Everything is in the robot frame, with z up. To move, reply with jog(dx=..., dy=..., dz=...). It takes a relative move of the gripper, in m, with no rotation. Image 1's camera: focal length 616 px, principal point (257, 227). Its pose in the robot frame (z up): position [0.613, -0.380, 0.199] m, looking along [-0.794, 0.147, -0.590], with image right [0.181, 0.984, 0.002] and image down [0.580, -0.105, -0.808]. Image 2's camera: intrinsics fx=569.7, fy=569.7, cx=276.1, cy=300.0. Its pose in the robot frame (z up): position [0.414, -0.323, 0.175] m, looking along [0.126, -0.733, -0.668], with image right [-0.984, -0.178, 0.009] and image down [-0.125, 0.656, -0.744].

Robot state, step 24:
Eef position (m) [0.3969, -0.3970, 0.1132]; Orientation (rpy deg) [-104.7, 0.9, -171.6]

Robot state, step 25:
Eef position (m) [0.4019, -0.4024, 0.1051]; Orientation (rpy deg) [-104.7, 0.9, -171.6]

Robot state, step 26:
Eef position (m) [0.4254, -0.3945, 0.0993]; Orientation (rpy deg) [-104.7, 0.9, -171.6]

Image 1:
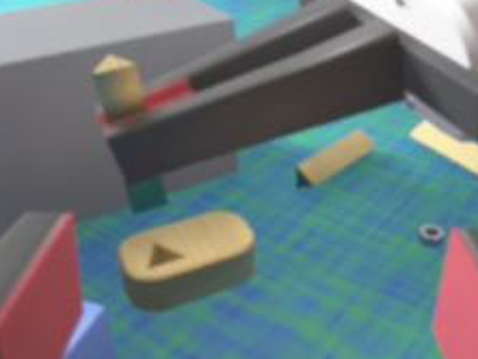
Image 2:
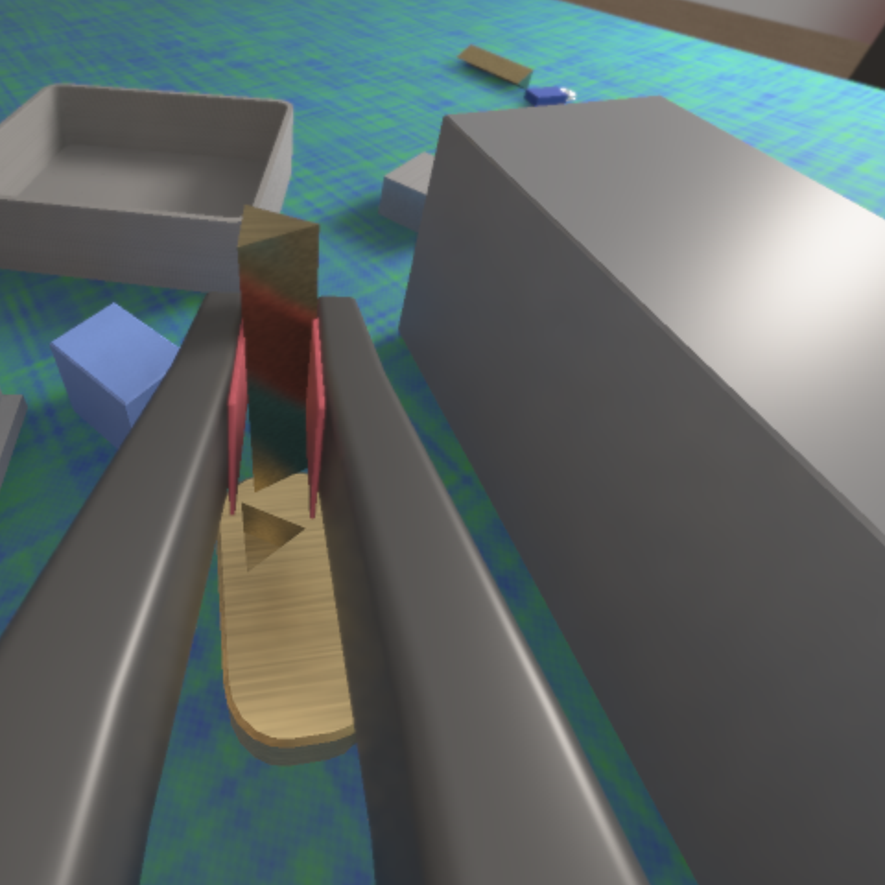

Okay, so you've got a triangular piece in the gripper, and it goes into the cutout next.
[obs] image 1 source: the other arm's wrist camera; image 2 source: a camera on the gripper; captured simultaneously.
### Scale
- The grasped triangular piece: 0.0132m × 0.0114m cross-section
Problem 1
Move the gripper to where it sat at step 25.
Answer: jog(dx=-0.0235, dy=-0.0079, dz=0.0058)
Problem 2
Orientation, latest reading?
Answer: [-104.7, 0.9, -171.6]
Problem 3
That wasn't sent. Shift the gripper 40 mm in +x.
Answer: jog(dx=0.0400, dy=0.0000, dz=0.0000)
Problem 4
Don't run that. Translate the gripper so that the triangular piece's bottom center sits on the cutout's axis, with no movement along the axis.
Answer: jog(dx=0.0017, dy=0.0031, dz=0.0000)
